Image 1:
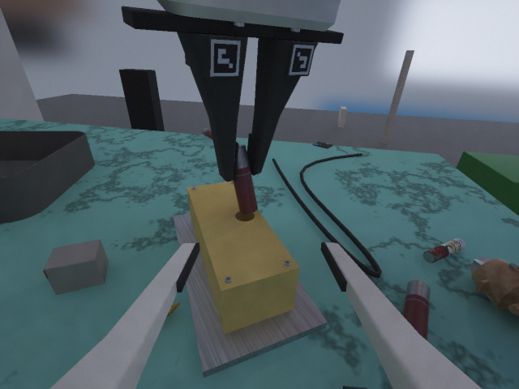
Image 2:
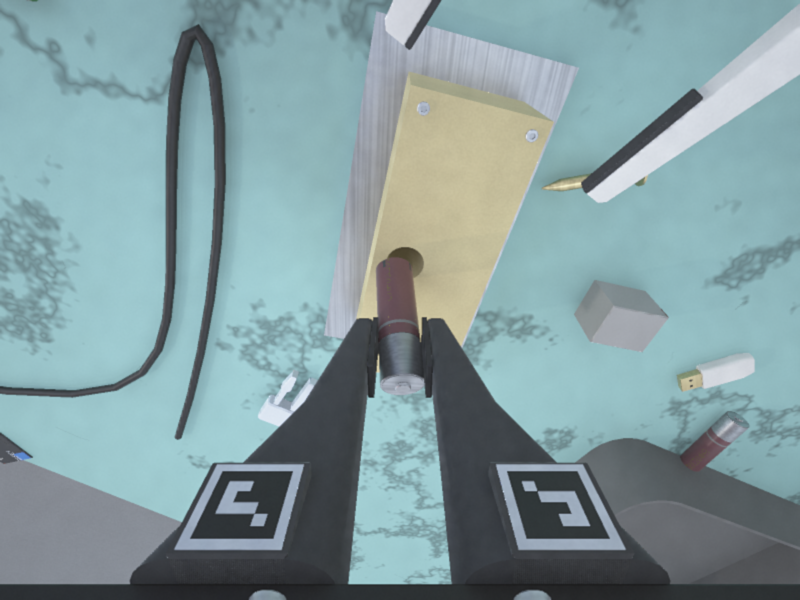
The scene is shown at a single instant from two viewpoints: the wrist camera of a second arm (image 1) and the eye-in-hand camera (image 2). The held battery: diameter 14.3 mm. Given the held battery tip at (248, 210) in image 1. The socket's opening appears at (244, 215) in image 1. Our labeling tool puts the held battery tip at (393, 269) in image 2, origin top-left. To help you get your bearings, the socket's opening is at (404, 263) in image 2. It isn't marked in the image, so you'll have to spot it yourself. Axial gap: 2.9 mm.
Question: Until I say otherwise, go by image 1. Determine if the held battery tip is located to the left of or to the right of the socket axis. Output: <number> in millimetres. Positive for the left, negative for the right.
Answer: -3

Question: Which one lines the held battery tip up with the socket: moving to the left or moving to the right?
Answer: Left

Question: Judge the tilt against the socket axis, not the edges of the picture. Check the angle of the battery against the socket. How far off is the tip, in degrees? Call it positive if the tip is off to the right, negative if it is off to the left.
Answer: +11.7°

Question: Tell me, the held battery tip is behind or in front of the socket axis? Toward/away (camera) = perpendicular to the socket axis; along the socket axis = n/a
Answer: Behind

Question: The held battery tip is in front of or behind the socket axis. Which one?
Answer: Behind

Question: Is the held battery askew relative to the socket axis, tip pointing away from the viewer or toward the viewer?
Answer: Toward
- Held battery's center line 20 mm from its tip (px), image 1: (243, 185)
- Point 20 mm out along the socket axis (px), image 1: (245, 193)
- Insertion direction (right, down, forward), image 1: [-0.03, 0.87, 0.49]
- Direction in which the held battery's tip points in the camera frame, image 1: [0.18, 0.93, 0.31]
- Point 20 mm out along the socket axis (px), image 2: (405, 291)
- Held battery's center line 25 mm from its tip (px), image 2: (397, 321)
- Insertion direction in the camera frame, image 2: [0.00, -0.57, 0.82]
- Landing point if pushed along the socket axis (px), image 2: (394, 266)
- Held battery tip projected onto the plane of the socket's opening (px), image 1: (248, 213)

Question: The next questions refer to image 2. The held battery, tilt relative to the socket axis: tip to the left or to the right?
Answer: Left

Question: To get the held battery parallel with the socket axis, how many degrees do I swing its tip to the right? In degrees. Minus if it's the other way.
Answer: 3.7

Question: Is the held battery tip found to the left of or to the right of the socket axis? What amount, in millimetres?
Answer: 4 mm left

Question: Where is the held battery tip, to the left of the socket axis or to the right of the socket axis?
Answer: Left
